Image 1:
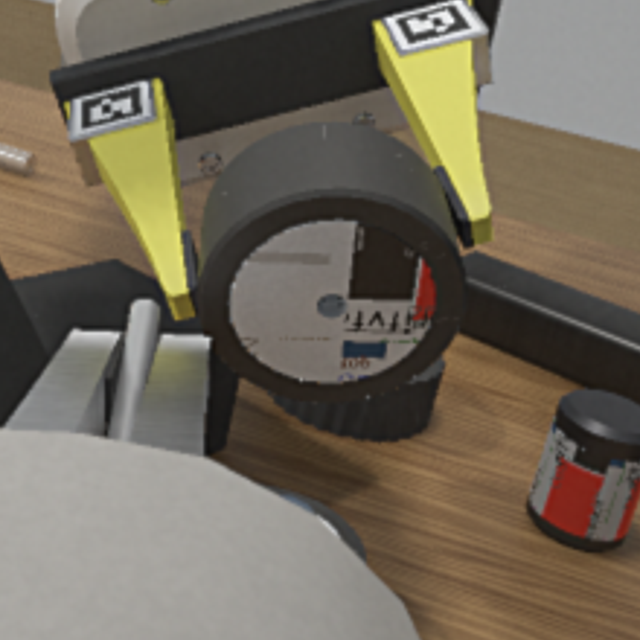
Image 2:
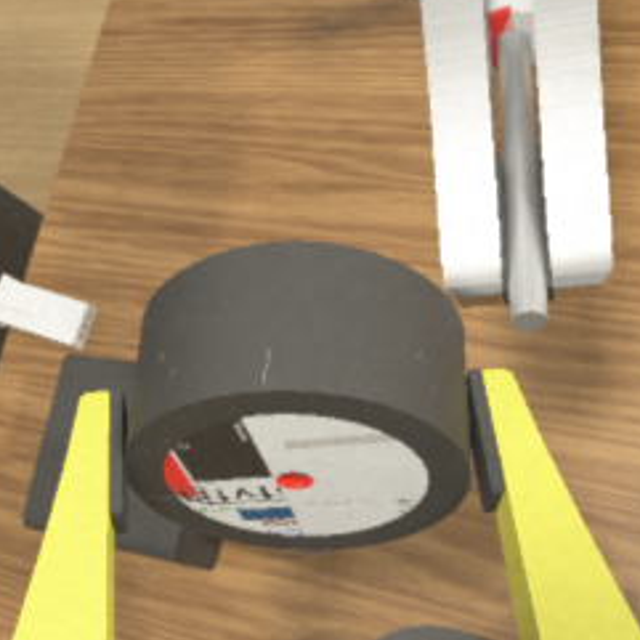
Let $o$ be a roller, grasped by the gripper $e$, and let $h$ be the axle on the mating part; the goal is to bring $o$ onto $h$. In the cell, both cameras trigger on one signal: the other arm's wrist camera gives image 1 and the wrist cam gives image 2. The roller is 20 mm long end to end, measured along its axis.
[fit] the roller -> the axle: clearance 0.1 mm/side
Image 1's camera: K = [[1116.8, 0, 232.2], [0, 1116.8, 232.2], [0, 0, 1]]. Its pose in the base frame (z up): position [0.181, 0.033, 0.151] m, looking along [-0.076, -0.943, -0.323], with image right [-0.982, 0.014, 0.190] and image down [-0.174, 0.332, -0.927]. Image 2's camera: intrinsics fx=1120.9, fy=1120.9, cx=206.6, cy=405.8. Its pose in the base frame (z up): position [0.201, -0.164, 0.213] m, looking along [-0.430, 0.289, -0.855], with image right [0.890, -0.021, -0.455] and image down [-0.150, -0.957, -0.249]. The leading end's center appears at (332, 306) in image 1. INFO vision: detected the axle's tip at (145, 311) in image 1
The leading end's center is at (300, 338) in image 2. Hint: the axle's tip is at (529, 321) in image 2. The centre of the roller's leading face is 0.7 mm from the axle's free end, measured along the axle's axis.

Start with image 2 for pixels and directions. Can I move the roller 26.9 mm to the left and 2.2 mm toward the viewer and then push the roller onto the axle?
Not yet. That move goes the wrong way. Move the roller 26.9 mm to the right and 2.2 mm toward the viewer. Then slide it straight on.
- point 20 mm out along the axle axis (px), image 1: (158, 236)
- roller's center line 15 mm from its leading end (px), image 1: (326, 246)
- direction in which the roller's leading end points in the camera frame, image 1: [-0.02, 0.56, -0.83]
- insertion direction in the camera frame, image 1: [-0.04, 0.54, -0.84]
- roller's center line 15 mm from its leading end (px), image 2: (296, 445)
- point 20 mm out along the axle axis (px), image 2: (537, 475)
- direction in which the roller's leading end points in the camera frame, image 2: [0.08, -0.86, 0.51]
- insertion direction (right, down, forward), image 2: [0.09, -0.87, 0.48]
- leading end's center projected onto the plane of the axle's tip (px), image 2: (301, 333)
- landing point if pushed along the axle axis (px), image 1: (332, 309)
